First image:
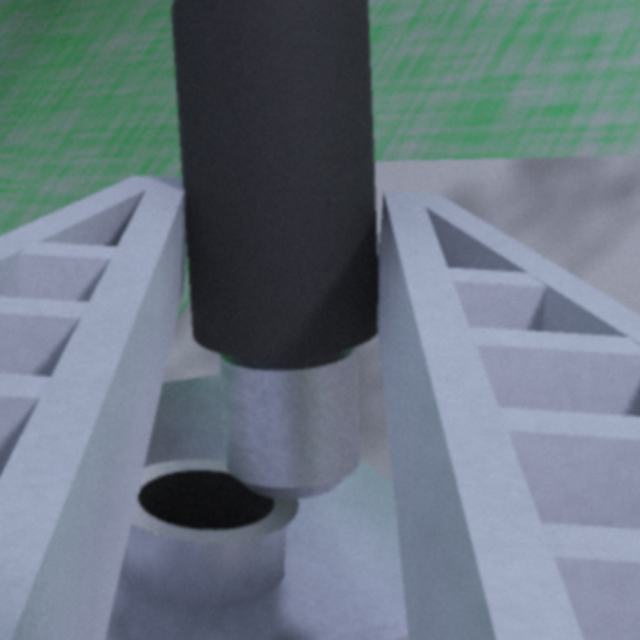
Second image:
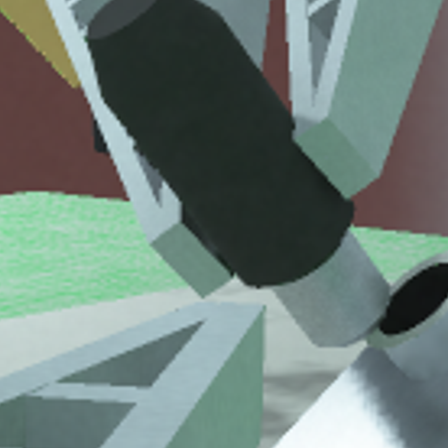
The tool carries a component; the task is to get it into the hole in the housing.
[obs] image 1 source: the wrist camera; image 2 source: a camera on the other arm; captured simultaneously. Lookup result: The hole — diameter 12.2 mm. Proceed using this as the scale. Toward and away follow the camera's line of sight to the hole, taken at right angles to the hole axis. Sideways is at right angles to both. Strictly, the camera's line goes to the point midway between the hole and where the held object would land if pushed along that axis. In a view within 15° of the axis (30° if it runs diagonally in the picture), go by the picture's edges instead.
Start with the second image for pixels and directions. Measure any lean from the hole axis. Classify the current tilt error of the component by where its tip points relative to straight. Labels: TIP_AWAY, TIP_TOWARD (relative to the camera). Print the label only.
TIP_AWAY
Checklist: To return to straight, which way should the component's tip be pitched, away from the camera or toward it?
The tip should be pitched 4.4° toward the camera.
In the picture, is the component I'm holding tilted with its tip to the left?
Yes
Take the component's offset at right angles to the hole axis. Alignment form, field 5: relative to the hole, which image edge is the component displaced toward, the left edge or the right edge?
Left edge
